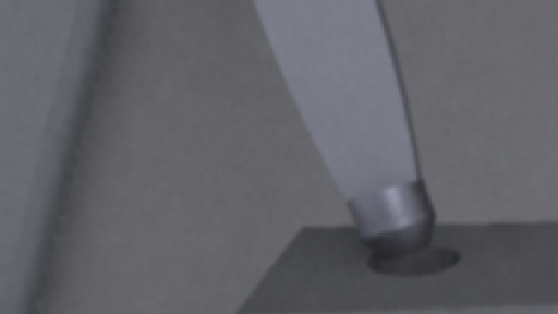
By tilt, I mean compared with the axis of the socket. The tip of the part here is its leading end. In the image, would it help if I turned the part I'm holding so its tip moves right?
No
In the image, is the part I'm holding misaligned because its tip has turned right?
Yes
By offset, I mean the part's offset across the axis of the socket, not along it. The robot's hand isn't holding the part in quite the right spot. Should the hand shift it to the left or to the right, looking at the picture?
It should shift it to the right.
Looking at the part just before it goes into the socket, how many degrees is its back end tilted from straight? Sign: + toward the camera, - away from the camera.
-18°
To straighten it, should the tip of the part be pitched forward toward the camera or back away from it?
The tip should be pitched back away from the camera.
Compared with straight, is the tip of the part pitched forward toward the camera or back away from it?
The tip is pitched forward toward the camera.
